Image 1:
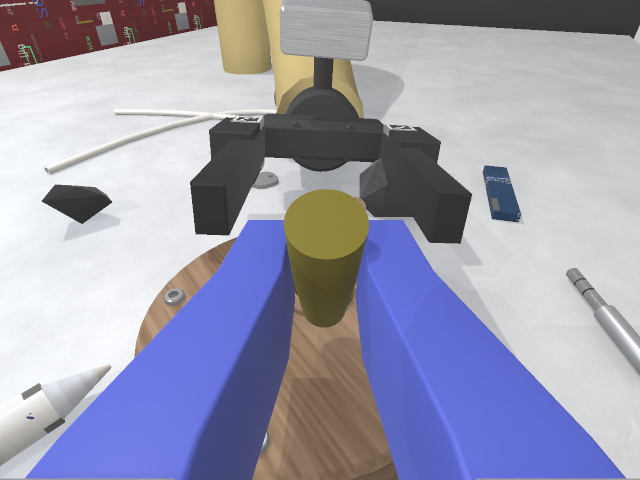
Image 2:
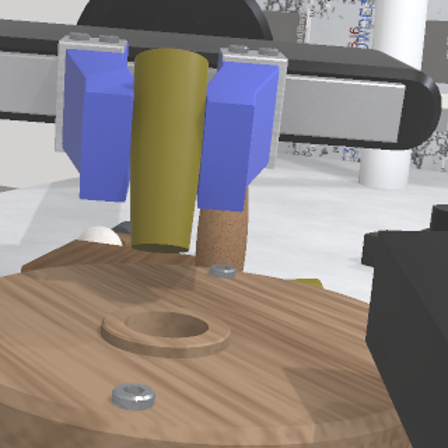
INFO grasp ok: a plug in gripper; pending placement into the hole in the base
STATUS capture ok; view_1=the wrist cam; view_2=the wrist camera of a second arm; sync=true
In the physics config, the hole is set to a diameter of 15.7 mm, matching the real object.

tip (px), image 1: (324, 306)
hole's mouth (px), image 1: (317, 285)
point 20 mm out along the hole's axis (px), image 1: (316, 235)
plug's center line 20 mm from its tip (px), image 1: (325, 272)
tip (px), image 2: (159, 248)
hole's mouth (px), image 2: (166, 323)
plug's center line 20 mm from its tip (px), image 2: (165, 153)
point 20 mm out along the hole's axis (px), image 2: (174, 217)
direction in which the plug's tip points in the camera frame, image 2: [-0.06, 0.98, -0.17]
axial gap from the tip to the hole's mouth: 9.8 mm
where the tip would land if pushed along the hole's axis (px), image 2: (156, 295)
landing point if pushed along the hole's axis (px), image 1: (323, 330)
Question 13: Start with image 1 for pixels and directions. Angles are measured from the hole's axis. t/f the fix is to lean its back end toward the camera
false
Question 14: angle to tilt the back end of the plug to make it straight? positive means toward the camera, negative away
-21°
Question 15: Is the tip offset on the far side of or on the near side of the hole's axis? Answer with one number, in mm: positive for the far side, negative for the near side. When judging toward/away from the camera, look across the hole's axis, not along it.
-19.0
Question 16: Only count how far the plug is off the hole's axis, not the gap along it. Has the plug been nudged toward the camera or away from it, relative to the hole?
Toward it
